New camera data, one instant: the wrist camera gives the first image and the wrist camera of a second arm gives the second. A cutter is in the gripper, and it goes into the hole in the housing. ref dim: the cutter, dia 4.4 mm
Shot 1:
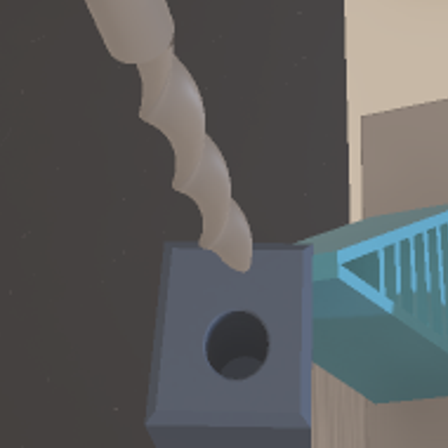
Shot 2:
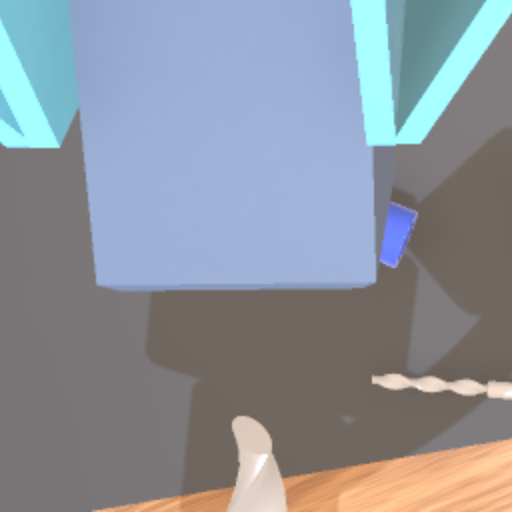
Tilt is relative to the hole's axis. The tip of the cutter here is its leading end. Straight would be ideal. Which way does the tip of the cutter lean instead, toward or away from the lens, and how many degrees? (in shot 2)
Toward the lens, 6.8°
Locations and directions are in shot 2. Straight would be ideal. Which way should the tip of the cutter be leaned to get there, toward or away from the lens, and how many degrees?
Away from the lens, 6.8°
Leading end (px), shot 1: (231, 252)
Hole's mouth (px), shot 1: (236, 343)
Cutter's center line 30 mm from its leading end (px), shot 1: (158, 77)
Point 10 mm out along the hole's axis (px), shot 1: (231, 310)
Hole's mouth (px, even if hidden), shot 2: (286, 238)
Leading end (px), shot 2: (251, 434)
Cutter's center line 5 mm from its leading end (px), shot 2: (254, 487)
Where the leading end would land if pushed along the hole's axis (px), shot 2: (240, 240)
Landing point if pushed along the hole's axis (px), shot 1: (240, 309)
